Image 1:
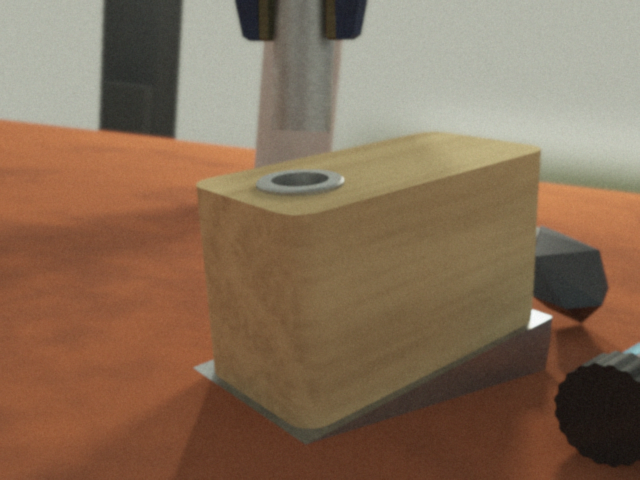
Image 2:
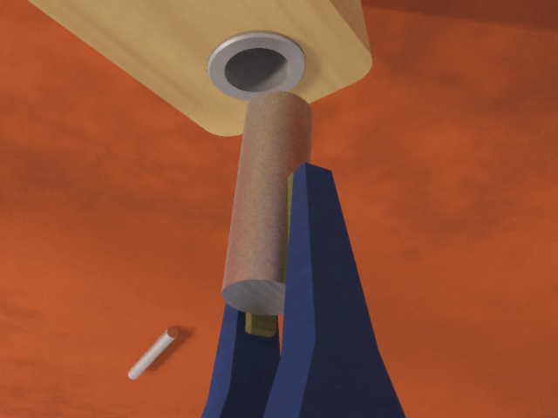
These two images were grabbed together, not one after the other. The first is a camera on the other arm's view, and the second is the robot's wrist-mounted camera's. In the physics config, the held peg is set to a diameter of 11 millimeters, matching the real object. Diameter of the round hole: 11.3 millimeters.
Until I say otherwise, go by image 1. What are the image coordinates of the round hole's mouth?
[300, 179]
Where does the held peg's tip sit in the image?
[301, 130]
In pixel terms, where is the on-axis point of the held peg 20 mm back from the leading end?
[304, 18]
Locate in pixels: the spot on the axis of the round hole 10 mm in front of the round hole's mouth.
[297, 127]
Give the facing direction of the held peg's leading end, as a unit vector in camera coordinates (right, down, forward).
[-0.04, 0.99, 0.16]
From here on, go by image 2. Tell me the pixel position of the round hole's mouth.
[257, 71]
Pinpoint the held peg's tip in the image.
[279, 114]
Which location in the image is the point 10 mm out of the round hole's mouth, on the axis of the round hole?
[261, 118]
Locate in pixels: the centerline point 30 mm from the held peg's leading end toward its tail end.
[264, 277]
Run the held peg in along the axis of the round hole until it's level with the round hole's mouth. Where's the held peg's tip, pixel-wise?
[274, 68]
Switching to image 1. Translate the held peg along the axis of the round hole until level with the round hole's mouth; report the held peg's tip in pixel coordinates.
[303, 182]
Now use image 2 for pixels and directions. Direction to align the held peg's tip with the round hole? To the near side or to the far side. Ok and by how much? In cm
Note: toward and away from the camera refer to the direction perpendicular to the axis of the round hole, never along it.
0.0 cm
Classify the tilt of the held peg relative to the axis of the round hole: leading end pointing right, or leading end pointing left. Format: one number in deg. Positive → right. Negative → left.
+9
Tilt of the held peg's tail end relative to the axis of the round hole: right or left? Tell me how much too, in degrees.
left, 9°
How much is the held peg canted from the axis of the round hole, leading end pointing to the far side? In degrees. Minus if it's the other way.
+6
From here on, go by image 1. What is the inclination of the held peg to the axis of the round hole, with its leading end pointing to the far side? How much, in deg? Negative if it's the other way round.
-9
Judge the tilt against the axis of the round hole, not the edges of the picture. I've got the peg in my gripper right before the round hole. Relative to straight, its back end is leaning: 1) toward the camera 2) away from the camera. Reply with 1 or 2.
2
